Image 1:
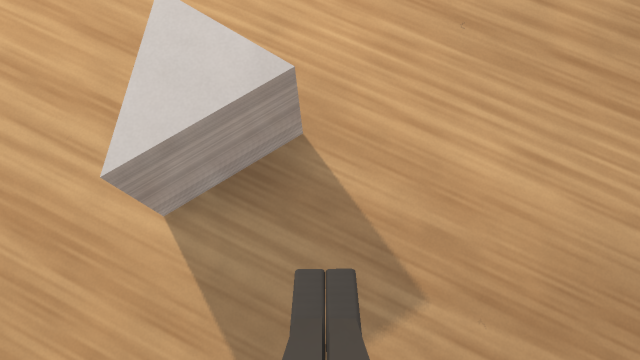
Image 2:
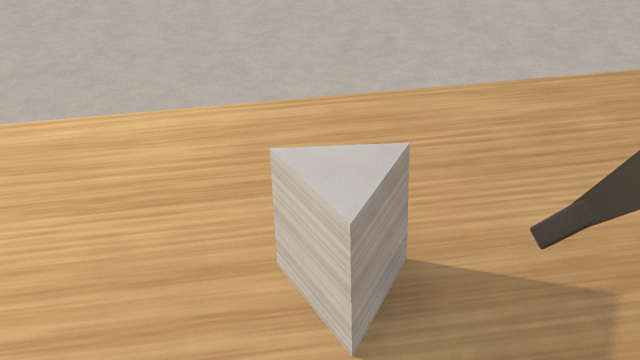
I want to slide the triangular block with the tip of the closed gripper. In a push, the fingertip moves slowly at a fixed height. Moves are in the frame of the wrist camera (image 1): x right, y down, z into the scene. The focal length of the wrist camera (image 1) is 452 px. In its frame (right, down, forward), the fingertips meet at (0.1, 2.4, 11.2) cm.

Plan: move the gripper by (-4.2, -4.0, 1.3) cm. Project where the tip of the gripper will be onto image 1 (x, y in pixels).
(172, 122)

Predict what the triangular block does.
It slides, and turns clockwise by about 30° (seen from above).

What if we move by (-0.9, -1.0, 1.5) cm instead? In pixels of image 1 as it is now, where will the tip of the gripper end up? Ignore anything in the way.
(293, 230)
